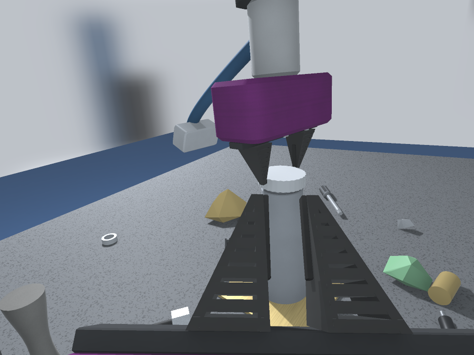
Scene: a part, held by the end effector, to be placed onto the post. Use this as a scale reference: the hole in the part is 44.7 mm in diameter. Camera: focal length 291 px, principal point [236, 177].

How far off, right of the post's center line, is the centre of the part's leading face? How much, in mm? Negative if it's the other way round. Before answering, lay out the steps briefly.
Leading end at [281, 183], post at [282, 187]
Gap along the axis ≈ 5.0 mm
Pushed straight on, it lands at [281, 187]
Its miss has a component of 0.4 px left
Scale that way ≈ 0.95 px/mm
Offset = 0.4 / 0.95 = 0.4 mm
=> -0.4
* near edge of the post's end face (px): [282, 194]
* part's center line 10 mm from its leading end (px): [281, 174]
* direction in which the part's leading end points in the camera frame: [0.03, 0.94, 0.34]
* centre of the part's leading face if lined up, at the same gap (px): [281, 182]
